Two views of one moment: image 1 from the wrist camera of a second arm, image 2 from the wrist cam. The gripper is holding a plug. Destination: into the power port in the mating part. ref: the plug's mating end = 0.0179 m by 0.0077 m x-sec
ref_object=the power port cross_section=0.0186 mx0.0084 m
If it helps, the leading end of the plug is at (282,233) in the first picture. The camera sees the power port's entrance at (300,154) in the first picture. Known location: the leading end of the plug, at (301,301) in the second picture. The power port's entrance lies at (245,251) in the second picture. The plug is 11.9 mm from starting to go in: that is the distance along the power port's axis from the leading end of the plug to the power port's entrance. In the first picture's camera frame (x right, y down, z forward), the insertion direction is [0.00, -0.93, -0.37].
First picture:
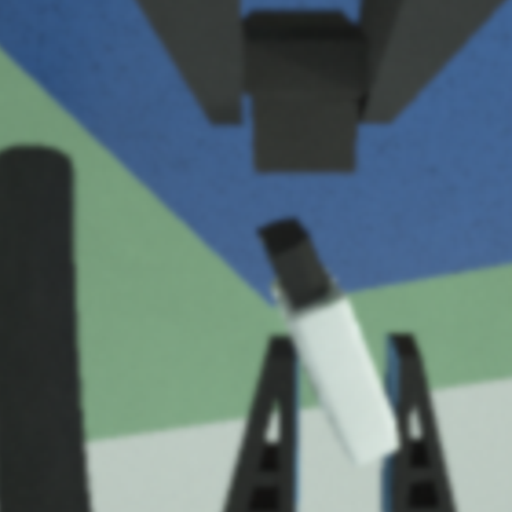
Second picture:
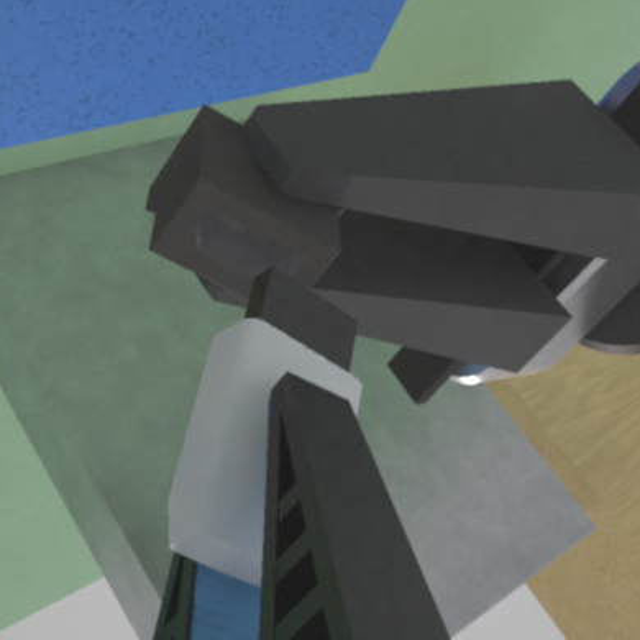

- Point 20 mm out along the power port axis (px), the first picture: (300,259)
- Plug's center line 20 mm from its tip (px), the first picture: (321,329)
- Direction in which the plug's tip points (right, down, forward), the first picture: [-0.35, -0.86, -0.36]
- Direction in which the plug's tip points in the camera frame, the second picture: [0.16, -0.77, 0.62]
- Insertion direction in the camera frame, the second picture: [-0.04, -0.56, 0.83]
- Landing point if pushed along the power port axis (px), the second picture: (299,259)
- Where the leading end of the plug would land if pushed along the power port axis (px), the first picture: (282,166)
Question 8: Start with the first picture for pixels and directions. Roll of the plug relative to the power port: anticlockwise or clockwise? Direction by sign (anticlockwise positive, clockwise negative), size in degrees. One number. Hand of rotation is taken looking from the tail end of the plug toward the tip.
-8
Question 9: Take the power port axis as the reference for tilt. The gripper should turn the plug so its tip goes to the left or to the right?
So the tip goes to the right.
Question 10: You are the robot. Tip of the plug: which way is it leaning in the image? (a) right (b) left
b
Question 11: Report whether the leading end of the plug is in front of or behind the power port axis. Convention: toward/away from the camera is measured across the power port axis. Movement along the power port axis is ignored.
In front
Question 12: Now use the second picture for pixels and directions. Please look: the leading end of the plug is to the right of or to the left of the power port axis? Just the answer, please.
Right
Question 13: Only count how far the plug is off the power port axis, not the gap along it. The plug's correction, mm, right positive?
-9.2 mm
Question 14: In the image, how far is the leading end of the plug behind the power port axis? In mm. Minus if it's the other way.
1.5
